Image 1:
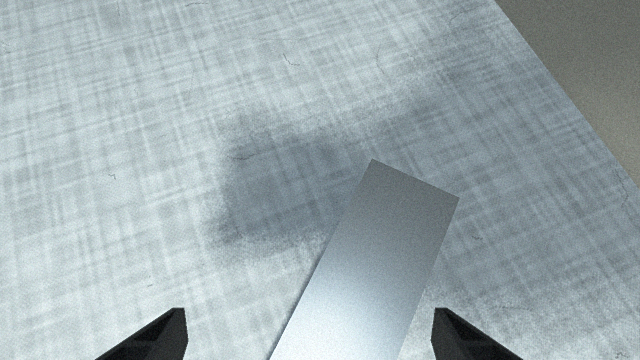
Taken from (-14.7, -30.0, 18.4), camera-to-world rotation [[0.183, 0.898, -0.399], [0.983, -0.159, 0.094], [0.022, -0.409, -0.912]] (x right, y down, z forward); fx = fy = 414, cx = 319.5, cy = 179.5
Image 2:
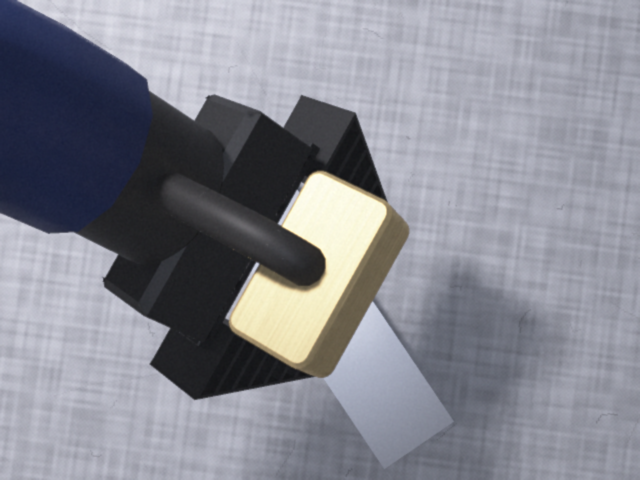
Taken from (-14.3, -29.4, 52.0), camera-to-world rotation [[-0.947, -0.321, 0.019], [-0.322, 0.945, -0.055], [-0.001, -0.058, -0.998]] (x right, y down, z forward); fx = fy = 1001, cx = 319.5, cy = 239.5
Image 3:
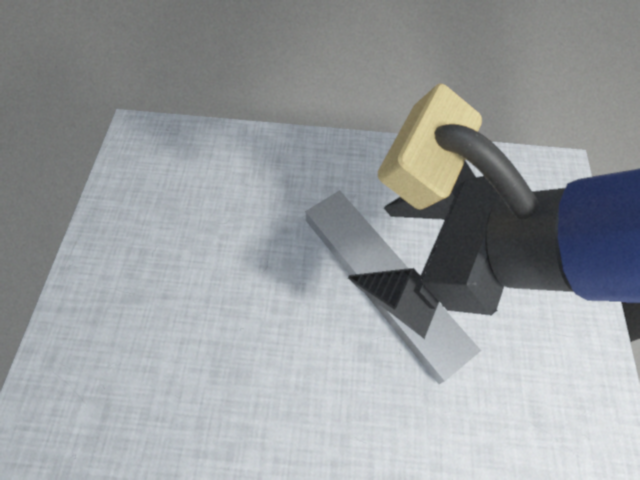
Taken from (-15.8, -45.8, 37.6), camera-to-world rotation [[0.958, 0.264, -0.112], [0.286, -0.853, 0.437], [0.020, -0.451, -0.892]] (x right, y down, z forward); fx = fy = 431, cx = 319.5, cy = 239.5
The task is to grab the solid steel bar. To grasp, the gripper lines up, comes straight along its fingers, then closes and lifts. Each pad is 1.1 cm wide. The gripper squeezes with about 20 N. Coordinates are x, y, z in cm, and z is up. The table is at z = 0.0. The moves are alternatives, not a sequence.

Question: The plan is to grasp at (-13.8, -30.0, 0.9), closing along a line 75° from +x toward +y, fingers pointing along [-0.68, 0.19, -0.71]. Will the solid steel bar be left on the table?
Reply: Yes.

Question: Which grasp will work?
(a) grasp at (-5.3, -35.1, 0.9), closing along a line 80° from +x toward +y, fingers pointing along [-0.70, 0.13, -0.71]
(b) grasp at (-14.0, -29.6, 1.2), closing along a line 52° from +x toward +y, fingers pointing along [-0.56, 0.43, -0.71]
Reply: (b)

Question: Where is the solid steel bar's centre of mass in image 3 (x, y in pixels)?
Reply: (385, 279)

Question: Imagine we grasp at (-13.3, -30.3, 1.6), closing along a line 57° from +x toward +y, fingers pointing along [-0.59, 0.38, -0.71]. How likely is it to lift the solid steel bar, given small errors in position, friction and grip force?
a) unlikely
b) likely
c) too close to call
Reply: c

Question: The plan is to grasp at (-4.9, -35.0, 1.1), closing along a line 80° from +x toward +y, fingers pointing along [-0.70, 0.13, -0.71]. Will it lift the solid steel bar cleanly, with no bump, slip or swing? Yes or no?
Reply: No

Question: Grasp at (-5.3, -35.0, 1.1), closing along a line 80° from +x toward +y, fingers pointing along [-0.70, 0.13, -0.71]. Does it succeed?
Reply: No.

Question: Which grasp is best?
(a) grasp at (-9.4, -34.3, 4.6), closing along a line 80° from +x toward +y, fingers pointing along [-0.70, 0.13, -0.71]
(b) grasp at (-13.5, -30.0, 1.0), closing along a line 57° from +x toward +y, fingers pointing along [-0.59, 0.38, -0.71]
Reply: (b)

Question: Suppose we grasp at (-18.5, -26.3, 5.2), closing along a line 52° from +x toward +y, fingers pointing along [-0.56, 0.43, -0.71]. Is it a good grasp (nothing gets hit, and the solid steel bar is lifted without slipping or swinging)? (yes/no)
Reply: no
